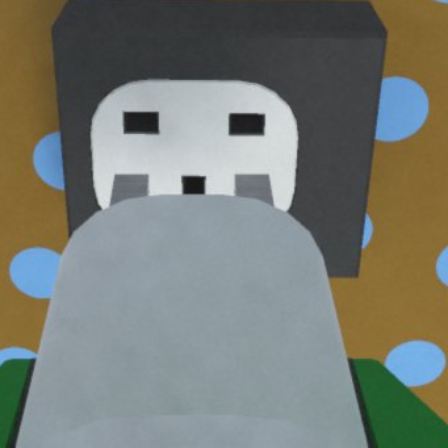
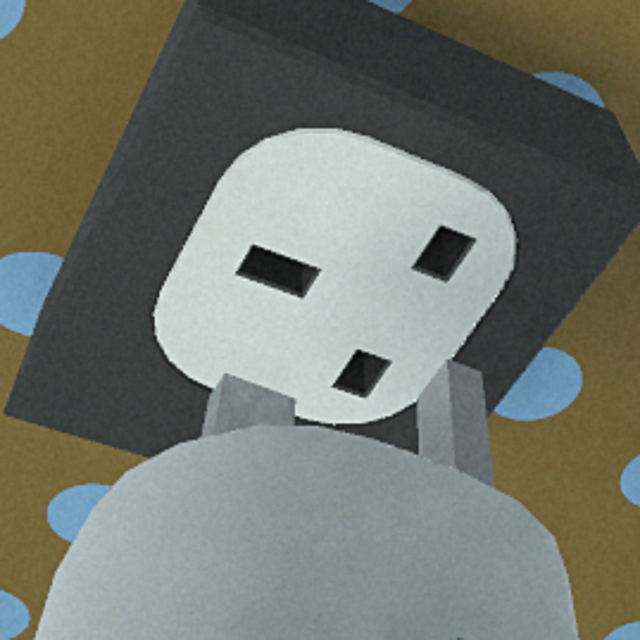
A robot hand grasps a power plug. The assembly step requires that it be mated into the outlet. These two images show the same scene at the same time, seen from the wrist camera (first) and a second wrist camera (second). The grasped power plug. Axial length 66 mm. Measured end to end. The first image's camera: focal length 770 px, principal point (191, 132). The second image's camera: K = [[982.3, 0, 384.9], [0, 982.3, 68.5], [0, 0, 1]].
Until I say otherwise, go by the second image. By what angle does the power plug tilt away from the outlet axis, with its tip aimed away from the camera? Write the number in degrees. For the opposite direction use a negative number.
-1

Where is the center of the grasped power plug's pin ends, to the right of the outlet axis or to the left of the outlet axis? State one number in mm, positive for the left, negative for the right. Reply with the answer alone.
2

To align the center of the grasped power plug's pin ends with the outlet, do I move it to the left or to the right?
right

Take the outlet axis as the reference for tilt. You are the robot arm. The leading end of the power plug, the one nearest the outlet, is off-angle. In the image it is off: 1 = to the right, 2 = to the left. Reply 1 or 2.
1

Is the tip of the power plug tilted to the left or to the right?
The tip is tilted to the right.

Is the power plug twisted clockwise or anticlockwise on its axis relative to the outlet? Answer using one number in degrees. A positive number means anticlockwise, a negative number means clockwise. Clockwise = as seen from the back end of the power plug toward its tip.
0

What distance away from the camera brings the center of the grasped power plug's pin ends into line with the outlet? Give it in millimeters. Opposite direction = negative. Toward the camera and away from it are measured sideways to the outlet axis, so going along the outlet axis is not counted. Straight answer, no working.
1
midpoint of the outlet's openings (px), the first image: (193, 163)
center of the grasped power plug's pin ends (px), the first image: (191, 223)
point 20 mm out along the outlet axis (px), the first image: (190, 214)
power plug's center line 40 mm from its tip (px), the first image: (191, 385)
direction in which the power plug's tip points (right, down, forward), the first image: [0.00, -0.49, 0.87]
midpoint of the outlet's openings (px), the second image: (333, 291)
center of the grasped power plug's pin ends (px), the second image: (318, 417)
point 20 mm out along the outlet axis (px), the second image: (335, 419)
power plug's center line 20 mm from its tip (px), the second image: (304, 600)
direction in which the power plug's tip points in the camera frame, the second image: [0.00, -0.49, 0.87]
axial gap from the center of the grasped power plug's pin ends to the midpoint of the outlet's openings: 20 mm
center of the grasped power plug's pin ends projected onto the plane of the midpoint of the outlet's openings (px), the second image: (319, 288)
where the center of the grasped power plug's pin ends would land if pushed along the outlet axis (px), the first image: (194, 171)

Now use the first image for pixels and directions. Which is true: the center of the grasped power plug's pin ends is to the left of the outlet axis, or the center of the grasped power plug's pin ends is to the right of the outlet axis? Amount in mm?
0 mm
